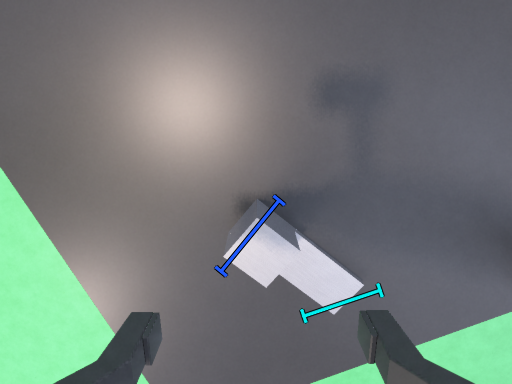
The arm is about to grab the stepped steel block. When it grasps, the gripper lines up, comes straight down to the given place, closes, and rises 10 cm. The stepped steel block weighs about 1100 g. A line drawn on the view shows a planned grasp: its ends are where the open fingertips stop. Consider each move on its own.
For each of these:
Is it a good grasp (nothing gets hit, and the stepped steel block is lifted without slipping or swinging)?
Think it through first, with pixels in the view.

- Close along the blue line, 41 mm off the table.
Open fingertips: (221, 271) and (279, 200)
Way in: clear.
The fingers overlap it by 10 mm from their tips.
Width at the pads: 43 mm
Once gripped, the pads press on it head-on.
Weight: about 1100 g
Center of mass: (277, 250), 34 mm horizontally from the middle of where it's gripped
That's more twist than the pads can resist.
Answer: No

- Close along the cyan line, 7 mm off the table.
Open fingertips: (303, 316) and (380, 290)
Way in: clear.
The fingers overlap it by 3 mm from their tips.
They meet a corner or a slope.
That's too steep for friction to hold.
Answer: No
